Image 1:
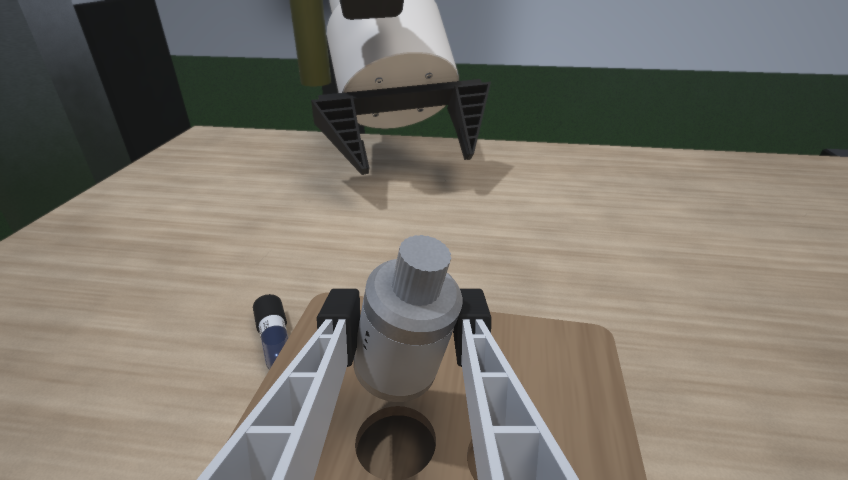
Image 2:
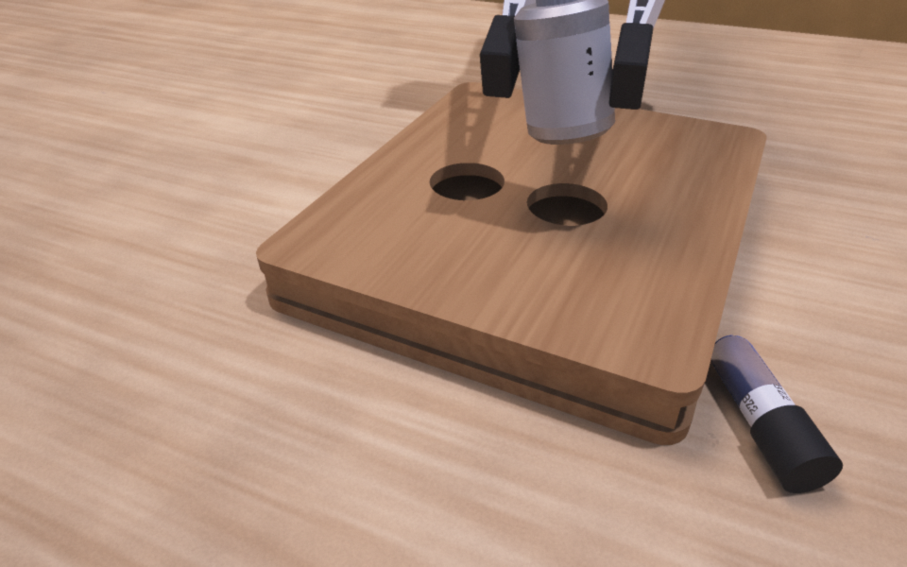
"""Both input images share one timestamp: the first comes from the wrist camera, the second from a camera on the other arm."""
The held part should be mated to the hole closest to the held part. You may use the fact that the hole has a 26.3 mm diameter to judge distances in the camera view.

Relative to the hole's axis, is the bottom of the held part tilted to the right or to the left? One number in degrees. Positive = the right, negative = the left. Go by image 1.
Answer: -10.5
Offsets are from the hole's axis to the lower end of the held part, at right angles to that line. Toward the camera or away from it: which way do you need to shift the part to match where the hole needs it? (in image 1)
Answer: Toward
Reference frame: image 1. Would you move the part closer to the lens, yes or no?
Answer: Yes
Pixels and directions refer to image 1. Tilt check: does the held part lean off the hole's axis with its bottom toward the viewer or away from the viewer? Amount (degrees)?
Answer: 8.8° away
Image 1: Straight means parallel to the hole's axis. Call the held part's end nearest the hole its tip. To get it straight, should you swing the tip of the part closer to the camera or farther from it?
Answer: closer
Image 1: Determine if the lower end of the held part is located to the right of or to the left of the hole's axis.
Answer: right
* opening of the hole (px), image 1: [395, 440]
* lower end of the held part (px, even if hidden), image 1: [394, 366]
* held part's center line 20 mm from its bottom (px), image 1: [405, 325]
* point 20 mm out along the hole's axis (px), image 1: [393, 400]
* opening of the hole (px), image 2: [566, 203]
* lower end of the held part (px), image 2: [571, 132]
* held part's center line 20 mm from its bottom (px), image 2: [565, 62]
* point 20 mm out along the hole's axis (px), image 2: [572, 147]
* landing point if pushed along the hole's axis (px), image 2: [563, 213]
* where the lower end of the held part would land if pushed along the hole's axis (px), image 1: [397, 424]
